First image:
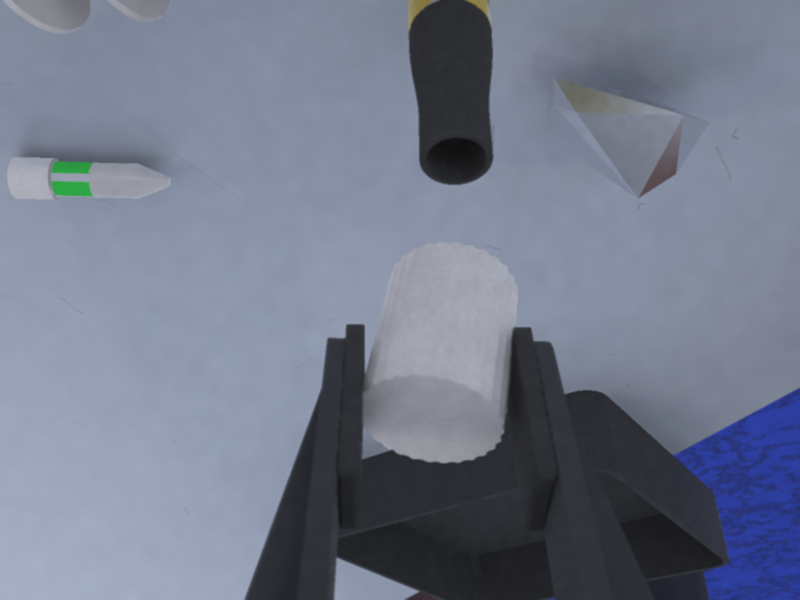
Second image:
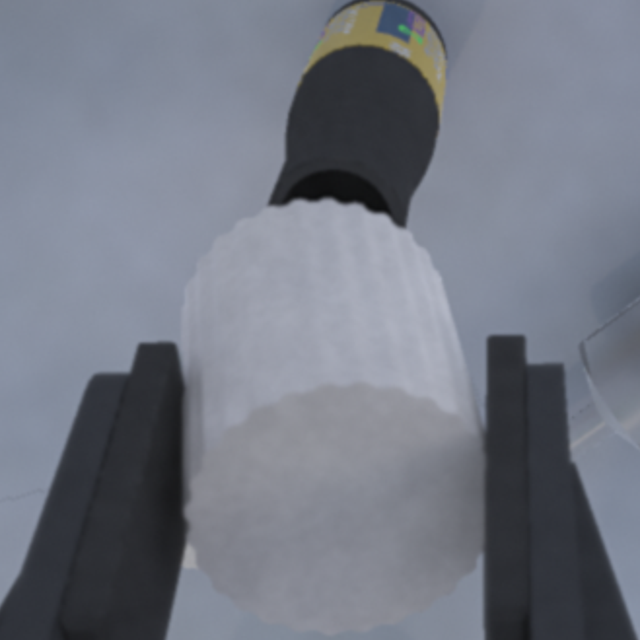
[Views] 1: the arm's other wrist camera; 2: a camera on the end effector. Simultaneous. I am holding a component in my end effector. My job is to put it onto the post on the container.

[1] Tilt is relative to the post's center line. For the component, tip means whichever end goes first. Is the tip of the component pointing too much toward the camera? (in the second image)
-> Yes

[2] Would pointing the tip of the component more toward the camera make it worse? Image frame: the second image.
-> Yes

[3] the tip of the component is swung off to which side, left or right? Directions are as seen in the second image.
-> left

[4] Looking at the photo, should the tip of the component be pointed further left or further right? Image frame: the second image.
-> It should be pointed further right.

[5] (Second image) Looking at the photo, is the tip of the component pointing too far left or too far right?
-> It's pointing too far left.

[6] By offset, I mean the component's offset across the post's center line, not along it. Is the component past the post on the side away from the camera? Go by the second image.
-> No

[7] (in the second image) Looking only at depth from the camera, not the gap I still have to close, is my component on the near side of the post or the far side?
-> It's on the near side.

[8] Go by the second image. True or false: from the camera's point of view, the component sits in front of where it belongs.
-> True
